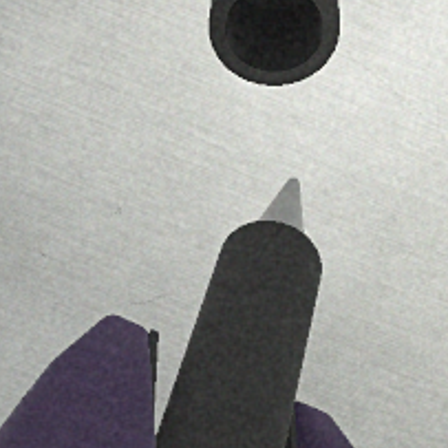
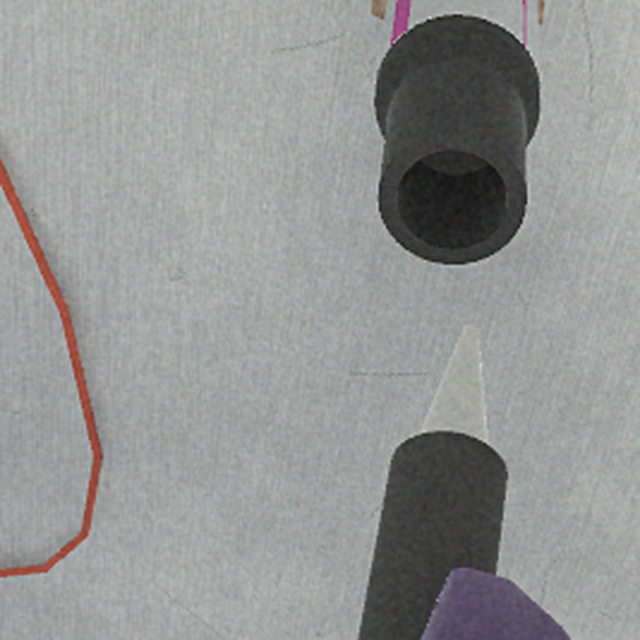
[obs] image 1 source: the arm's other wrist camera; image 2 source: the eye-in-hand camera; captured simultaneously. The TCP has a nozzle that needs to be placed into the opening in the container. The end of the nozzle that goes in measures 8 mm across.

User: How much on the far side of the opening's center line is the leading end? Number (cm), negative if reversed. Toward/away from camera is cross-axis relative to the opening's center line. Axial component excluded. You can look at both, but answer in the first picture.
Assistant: +0.36

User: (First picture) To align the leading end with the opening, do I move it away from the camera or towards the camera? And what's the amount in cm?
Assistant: towards, 0.36 cm

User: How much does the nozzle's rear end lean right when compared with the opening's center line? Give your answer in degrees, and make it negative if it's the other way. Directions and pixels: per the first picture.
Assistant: -7

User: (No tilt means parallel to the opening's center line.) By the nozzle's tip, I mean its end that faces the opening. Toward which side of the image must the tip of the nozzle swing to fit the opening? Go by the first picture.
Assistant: Left

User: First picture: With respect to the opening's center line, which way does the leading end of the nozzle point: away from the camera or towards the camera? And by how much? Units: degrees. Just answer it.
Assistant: away, 7°

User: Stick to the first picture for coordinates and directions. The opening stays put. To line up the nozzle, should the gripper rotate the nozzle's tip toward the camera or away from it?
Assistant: Rotate the tip 7° toward the camera.
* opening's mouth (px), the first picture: (274, 29)
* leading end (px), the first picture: (293, 182)
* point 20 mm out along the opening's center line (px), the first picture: (271, 102)
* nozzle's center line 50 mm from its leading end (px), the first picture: (224, 430)
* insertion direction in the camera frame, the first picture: [0.05, -0.60, 0.80]
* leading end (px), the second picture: (470, 329)
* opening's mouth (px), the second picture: (452, 200)
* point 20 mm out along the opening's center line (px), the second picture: (447, 289)
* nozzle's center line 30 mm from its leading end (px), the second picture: (437, 550)
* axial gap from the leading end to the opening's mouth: 3.31 cm
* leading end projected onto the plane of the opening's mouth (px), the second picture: (475, 175)
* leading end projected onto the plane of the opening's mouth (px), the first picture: (294, 51)

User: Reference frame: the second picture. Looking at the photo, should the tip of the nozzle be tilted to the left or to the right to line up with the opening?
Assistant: To the left.

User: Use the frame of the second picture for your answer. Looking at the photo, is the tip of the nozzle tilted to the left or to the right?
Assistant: To the right.
